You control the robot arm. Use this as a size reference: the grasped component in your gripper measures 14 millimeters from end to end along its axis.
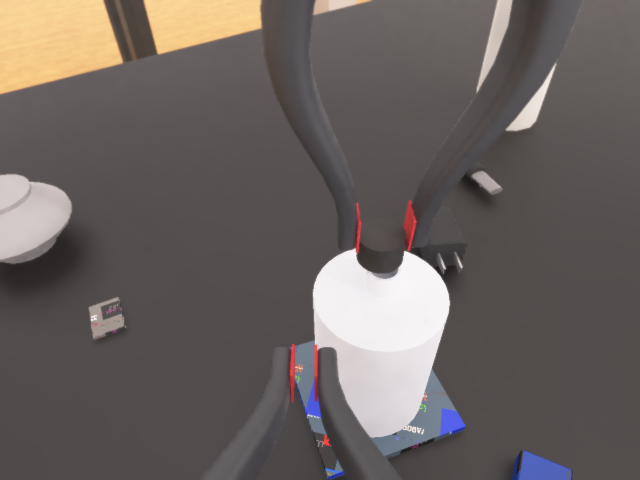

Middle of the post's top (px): (383, 267)
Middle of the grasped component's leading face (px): (379, 256)
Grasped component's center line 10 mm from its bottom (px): (381, 240)
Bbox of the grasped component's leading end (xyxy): [356, 240, 403, 274]
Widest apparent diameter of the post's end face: 36 px
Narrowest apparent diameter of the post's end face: 26 px
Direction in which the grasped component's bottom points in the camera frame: [0.03, 0.71, 0.70]
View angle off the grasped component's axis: 44°
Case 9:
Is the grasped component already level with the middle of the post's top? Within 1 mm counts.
No
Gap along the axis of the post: 7.8 mm
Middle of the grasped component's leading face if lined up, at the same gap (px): (385, 255)
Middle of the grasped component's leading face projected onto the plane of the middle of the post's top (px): (378, 268)
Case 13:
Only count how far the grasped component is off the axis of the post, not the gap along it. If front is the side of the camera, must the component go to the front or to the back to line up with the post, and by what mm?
To the back, 1.0 mm.
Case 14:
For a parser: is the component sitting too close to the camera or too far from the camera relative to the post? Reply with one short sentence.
It is too close to the camera.
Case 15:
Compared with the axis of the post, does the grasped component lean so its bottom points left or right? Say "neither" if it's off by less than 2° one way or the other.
neither
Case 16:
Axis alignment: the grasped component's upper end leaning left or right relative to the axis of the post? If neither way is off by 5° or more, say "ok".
ok
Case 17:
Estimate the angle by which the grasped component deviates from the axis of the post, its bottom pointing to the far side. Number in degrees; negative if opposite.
0
